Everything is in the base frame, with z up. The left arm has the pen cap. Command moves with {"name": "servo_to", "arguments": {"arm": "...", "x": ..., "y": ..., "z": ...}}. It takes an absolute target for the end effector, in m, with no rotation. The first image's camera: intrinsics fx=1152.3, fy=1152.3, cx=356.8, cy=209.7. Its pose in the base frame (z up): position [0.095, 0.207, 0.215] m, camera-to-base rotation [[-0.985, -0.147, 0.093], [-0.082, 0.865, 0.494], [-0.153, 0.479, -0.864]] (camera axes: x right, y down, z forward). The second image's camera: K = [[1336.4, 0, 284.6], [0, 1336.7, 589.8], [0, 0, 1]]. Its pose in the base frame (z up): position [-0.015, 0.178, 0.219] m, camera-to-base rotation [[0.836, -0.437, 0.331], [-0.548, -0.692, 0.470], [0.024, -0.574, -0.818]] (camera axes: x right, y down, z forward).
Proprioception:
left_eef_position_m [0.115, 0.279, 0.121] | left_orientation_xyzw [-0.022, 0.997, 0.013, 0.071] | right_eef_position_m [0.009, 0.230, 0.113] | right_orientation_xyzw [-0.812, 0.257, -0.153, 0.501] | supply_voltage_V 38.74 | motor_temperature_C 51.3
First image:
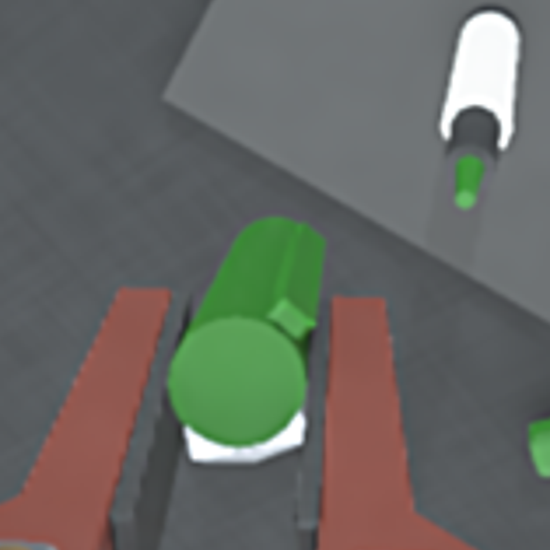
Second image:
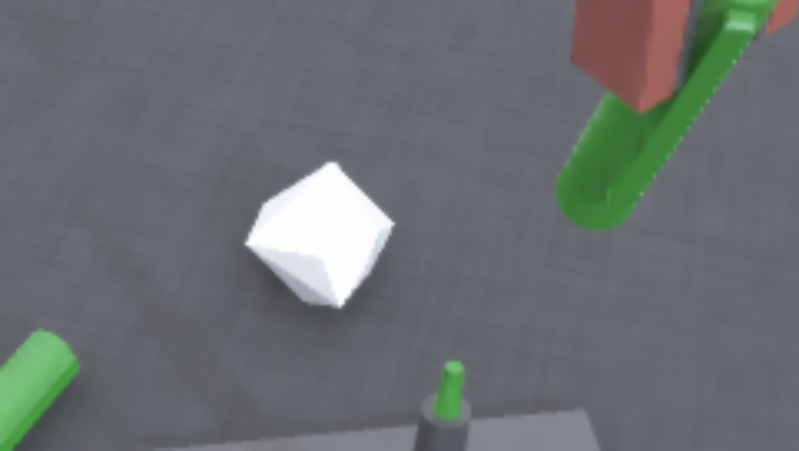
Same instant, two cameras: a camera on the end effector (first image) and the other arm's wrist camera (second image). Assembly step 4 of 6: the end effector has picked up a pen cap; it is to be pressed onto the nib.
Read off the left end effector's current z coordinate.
0.121
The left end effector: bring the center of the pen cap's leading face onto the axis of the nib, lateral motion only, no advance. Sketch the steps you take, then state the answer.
Now at [0.115, 0.279, 0.121]
Move by [-0.024, -0.001, 0.000]
x: 0.115 - 0.024 = 0.091
y: 0.279 - 0.001 = 0.278
z: 0.121 + 0.000 = 0.121
So: {"name": "servo_to", "arguments": {"arm": "left", "x": 0.091, "y": 0.278, "z": 0.121}}
